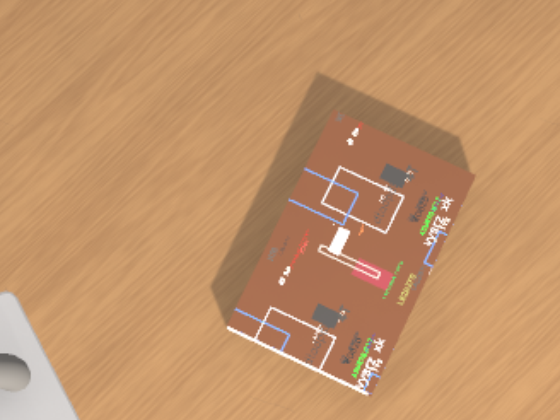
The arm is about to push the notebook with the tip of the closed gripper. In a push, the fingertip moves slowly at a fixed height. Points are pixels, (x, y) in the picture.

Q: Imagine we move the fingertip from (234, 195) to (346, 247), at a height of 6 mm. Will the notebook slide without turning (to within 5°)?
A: Yes

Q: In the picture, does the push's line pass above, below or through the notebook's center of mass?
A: Through it

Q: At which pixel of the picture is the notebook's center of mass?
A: (352, 252)
